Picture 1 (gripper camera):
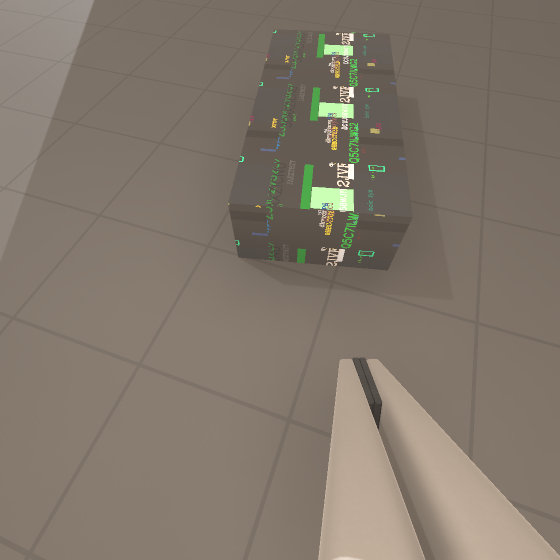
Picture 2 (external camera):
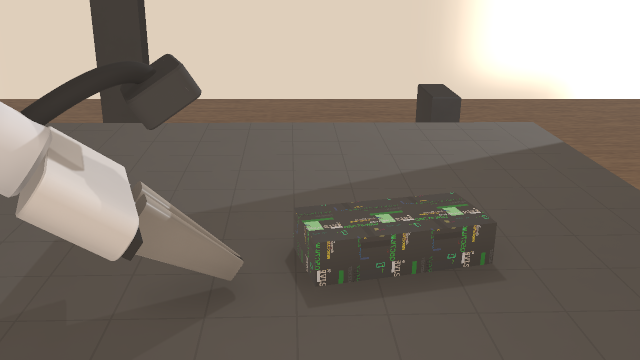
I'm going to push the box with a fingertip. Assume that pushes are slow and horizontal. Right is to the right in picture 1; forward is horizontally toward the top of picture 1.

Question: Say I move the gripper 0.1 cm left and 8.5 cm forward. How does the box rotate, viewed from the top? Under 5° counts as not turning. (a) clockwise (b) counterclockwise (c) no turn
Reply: c
